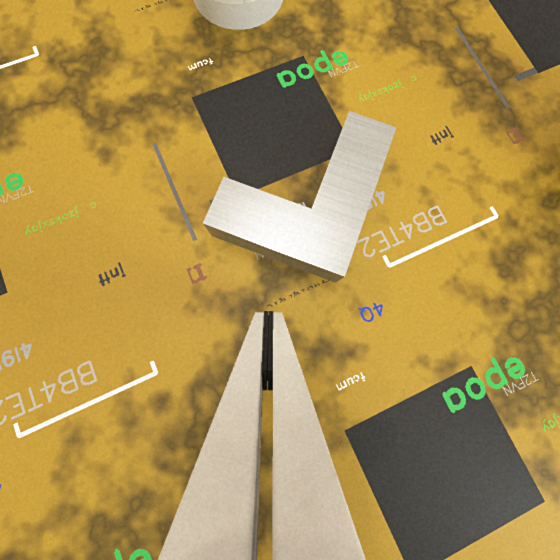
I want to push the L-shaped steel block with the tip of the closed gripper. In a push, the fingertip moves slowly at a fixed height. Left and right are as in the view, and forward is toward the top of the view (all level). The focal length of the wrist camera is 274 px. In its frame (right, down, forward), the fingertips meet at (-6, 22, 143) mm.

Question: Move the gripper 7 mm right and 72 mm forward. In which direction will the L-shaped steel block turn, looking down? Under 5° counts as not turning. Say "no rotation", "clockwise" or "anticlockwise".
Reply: clockwise
